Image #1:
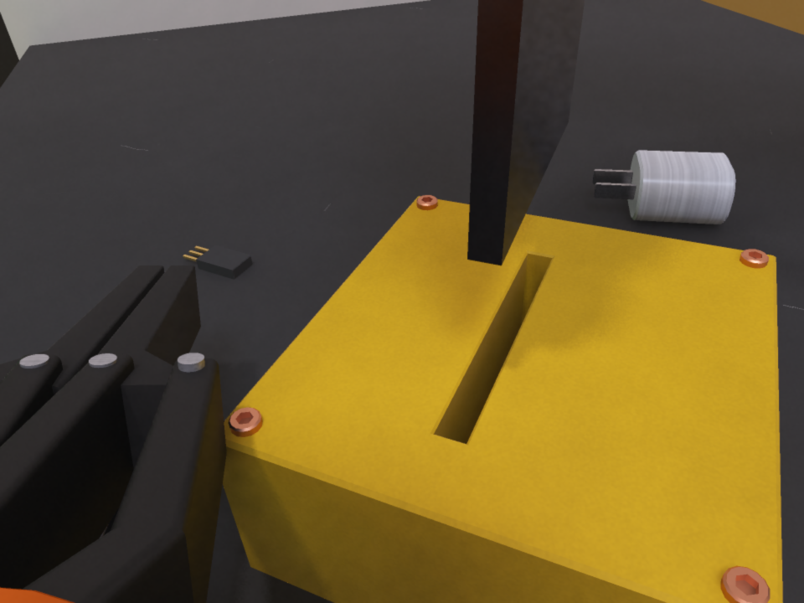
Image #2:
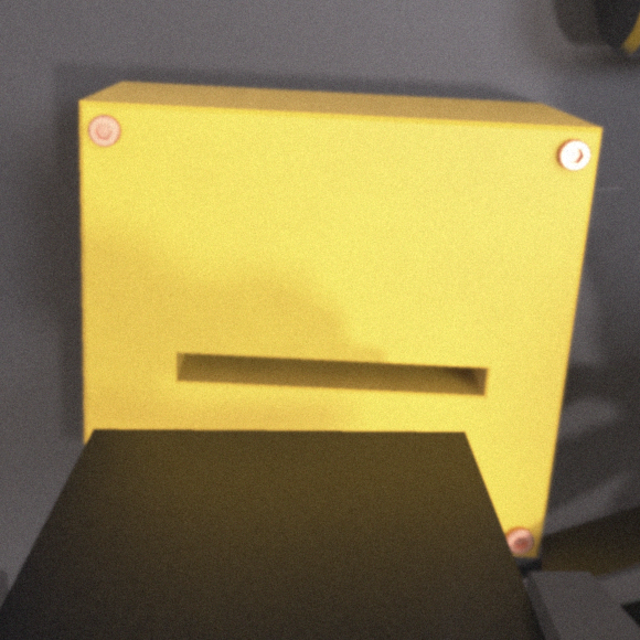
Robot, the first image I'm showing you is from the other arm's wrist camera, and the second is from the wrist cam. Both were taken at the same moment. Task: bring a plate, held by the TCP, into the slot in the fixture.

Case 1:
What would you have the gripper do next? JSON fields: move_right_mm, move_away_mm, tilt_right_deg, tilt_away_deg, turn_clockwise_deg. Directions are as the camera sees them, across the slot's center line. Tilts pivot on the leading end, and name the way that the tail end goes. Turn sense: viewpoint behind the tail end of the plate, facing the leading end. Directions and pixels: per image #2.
{"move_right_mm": 10.9, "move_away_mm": 1.2, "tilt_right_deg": 1, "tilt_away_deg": 1, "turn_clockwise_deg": 3}
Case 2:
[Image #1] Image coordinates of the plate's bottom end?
(526, 179)
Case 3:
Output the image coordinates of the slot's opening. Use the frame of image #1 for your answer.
(502, 330)
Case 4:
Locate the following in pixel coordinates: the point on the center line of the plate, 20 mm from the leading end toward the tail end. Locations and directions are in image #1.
(536, 83)
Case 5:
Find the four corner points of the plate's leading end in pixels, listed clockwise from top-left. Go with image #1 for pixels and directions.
(543, 120), (568, 123), (501, 266), (467, 260)
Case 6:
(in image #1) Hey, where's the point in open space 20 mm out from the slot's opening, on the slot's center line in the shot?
(507, 256)
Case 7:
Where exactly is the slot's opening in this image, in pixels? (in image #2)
(331, 375)
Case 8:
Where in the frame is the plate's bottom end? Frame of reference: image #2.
(278, 444)
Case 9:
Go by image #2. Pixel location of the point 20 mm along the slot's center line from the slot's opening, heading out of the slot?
(335, 417)
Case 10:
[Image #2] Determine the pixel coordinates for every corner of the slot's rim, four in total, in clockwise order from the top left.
(176, 353), (488, 368), (484, 397), (175, 381)
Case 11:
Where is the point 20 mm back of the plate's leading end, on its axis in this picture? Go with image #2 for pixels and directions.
(275, 503)
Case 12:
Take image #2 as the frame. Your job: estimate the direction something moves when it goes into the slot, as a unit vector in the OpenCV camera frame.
[0.00, -0.27, 0.96]
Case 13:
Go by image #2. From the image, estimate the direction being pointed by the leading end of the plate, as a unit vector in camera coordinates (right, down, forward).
[0.02, -0.26, 0.97]
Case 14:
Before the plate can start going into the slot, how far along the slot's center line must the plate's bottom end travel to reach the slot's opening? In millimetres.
32.6 mm
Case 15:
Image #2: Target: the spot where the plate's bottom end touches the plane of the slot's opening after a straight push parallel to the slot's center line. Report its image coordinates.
(281, 371)
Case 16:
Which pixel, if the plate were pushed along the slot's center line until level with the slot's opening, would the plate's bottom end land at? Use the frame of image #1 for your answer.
(517, 303)
